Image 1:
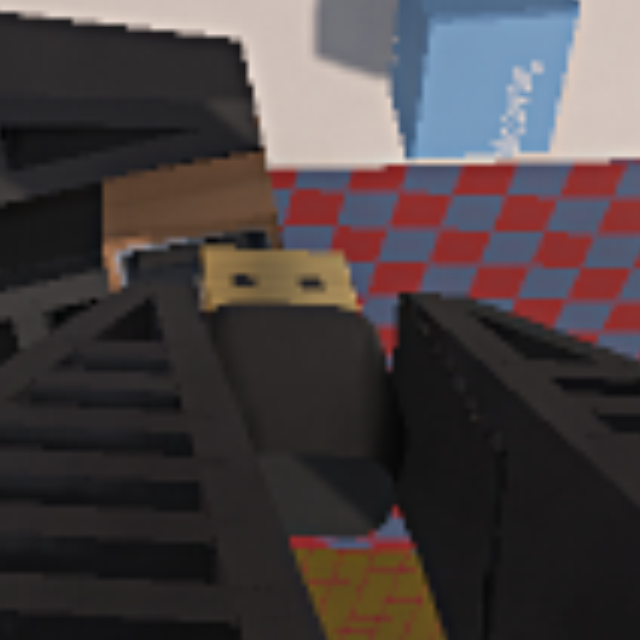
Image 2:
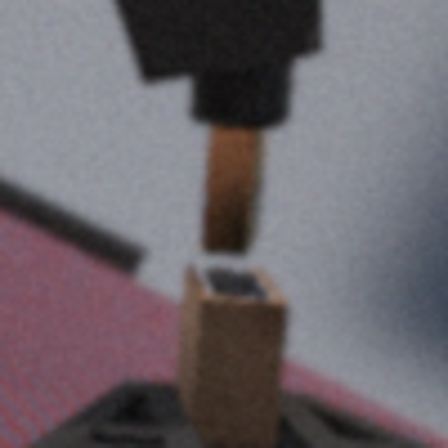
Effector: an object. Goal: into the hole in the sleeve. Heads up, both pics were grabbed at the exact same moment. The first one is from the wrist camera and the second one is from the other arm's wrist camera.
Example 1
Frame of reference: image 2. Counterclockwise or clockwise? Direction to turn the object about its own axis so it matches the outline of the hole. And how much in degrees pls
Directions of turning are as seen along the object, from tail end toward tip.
Counterclockwise, 13 degrees
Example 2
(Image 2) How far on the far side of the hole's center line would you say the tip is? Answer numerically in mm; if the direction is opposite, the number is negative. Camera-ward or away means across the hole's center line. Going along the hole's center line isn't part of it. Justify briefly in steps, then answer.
Image 2: tip at (230, 245), hole at (234, 283)
Image 1: tip at (269, 272), hole at (196, 266)
Let g be the gap along the axis, d the offset away from image 2's camera, and s the offset to the right in image 2
s ≈ -0.7 mm
In image 2 it looks 3.6 mm out along the axis: 0.98 g + 0.2 d = 3.6
In image 1 it looks 6.0 mm across the axis (right is positive): 1.0 d - 0.06 s = 6.0
Solving: g = 2.5 mm, d = 6.0 mm
Answer: 6.0
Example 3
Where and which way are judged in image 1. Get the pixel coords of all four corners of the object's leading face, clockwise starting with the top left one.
(199, 245), (344, 251), (339, 298), (196, 292)
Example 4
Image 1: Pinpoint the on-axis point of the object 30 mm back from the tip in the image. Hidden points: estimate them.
(310, 492)
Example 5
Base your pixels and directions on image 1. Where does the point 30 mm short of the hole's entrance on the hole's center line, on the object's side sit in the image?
(218, 482)
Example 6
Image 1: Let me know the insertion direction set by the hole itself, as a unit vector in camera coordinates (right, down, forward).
[0.08, -0.41, 0.91]
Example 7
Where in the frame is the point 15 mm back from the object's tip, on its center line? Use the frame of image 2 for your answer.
(242, 90)
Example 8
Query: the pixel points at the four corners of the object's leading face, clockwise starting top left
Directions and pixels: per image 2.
(214, 234), (259, 238), (248, 258), (198, 253)
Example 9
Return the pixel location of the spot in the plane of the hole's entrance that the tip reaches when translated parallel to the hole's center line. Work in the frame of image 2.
(228, 270)
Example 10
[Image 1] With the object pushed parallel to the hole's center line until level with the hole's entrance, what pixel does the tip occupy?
(267, 257)
